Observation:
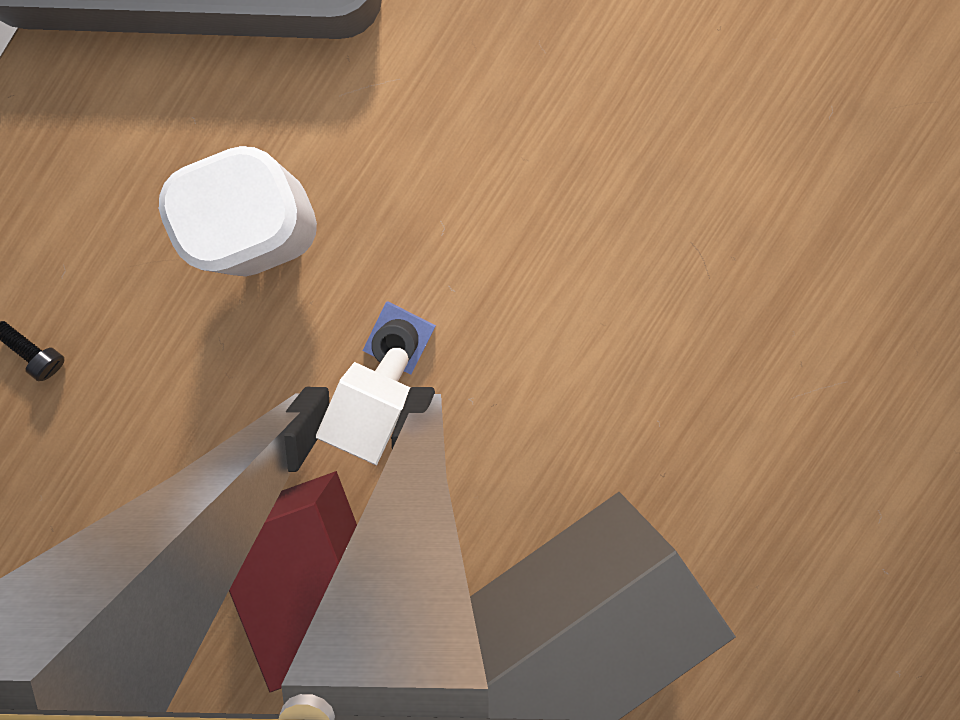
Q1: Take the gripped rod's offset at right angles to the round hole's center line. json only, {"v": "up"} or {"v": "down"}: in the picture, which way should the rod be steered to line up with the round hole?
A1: {"v": "up"}
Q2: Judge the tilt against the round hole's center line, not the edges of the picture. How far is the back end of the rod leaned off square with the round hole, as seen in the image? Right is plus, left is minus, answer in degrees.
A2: -2°
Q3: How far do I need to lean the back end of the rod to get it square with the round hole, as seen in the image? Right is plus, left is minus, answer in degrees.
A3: 2°
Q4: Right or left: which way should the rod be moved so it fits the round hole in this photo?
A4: left
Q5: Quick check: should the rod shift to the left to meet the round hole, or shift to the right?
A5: It should shift to the left.
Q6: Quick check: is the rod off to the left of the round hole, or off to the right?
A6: It's off to the right.
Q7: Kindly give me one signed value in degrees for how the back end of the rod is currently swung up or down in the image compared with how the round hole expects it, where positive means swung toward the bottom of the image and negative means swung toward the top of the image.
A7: +4°
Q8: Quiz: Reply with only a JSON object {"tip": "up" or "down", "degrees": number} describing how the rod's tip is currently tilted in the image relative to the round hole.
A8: {"tip": "up", "degrees": 4}
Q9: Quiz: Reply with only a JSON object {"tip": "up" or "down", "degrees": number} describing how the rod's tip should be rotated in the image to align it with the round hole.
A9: {"tip": "down", "degrees": 4}
